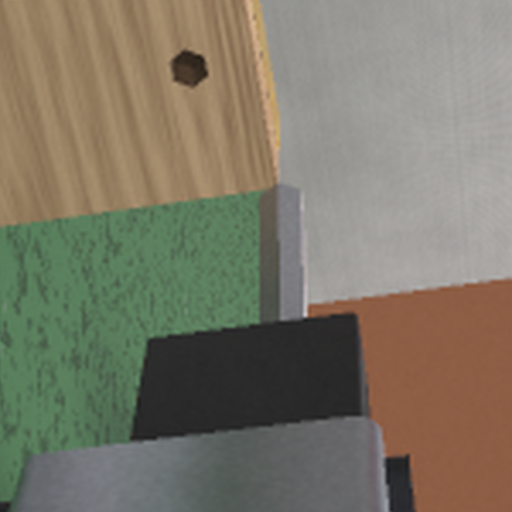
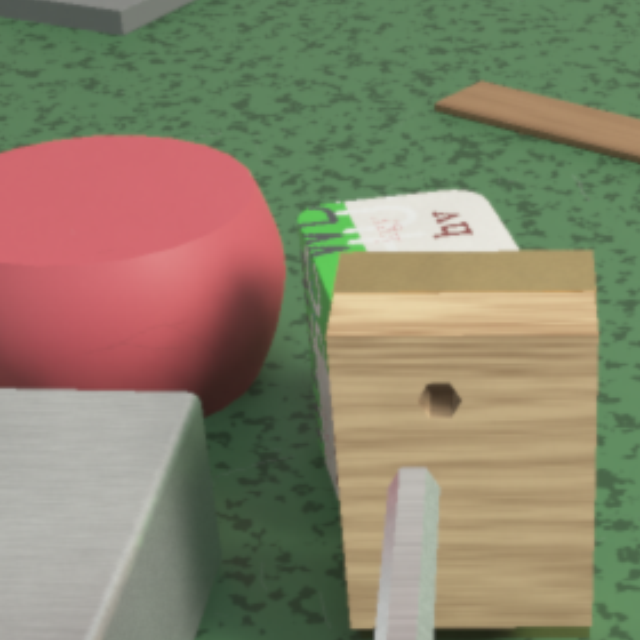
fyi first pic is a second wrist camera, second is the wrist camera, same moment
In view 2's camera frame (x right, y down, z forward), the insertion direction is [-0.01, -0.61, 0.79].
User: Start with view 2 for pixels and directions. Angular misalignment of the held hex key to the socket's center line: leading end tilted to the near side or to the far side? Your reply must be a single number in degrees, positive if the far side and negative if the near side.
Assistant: 0
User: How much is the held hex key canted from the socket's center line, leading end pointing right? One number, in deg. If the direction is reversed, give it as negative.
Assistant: -1
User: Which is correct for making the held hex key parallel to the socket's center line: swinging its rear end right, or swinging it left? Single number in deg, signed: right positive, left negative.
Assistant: -1
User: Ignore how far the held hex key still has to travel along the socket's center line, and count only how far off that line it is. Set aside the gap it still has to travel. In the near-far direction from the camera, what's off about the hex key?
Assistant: It's too near the camera.
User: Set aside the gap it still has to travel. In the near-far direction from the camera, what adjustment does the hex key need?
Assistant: Move it farther from the camera.
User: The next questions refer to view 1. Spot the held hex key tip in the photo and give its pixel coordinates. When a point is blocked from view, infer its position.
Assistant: (282, 200)
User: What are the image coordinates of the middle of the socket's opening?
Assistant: (188, 68)
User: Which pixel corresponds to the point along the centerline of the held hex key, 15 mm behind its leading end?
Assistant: (282, 272)
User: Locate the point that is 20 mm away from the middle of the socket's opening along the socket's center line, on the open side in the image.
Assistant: (180, 135)
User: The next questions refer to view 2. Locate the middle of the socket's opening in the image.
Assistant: (439, 400)
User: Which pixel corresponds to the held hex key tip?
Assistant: (414, 485)
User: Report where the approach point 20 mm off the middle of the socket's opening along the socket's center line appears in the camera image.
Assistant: (433, 483)
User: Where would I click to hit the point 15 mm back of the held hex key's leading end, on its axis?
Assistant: (408, 567)
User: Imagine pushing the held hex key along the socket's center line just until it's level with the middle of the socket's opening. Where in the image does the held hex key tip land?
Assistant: (429, 306)
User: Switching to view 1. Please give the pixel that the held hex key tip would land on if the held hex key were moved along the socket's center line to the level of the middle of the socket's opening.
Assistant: (282, 50)
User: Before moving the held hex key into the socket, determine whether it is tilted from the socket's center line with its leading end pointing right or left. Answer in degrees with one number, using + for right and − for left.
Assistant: 0
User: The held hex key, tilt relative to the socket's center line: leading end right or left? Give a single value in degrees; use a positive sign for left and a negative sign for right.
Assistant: 0
